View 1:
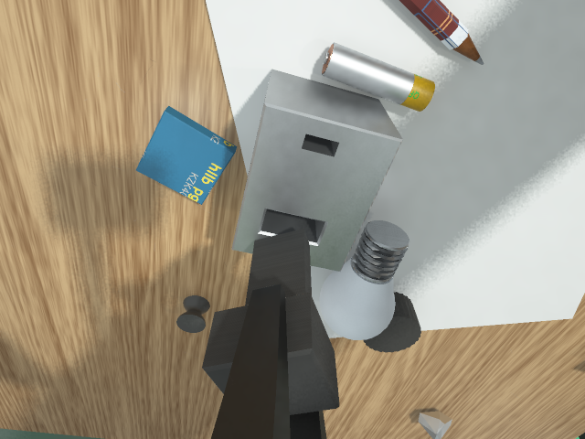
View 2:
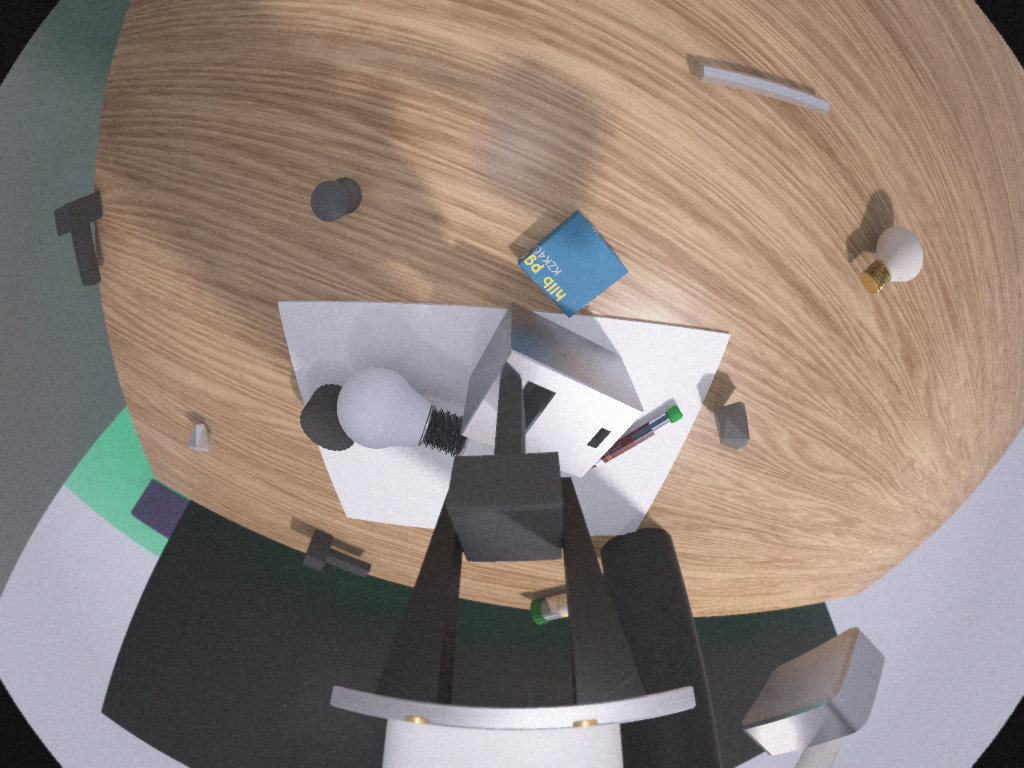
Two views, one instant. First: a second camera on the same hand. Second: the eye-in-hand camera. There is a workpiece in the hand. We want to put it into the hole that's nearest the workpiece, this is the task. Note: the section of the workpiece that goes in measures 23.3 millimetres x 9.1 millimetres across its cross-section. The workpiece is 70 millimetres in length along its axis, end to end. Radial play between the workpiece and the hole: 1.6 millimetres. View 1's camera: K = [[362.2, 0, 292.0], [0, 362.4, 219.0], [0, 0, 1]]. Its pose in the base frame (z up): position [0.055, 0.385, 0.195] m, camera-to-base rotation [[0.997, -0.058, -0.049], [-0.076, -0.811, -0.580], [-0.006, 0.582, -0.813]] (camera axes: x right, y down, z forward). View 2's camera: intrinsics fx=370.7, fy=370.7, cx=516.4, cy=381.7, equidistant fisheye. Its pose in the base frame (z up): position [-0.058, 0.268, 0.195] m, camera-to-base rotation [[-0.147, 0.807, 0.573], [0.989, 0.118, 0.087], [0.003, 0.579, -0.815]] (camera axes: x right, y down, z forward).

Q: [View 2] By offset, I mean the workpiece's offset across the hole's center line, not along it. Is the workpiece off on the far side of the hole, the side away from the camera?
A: No
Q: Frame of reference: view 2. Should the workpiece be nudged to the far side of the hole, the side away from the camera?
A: Yes
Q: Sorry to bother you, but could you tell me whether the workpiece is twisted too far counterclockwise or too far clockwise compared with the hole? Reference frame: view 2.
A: Counterclockwise
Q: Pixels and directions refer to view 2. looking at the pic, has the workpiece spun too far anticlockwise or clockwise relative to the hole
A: anticlockwise
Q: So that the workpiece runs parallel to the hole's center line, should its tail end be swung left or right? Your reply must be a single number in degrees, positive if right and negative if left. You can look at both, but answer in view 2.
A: +1
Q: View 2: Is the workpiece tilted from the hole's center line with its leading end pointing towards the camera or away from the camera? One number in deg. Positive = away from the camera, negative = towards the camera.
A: 0
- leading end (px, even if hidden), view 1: (282, 240)
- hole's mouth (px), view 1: (292, 227)
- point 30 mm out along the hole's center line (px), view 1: (292, 275)
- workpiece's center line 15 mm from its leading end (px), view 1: (281, 263)
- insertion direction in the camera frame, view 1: [0.01, -0.58, 0.81]
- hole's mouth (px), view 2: (526, 409)
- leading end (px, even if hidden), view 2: (513, 398)
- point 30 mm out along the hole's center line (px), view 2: (528, 458)
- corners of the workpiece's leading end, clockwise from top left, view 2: (502, 379), (519, 378), (523, 417), (507, 417)
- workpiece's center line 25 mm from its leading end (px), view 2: (512, 437)
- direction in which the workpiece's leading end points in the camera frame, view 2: [0.01, -0.57, 0.82]
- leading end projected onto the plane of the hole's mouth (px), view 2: (513, 398)
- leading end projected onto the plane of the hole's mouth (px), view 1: (282, 240)
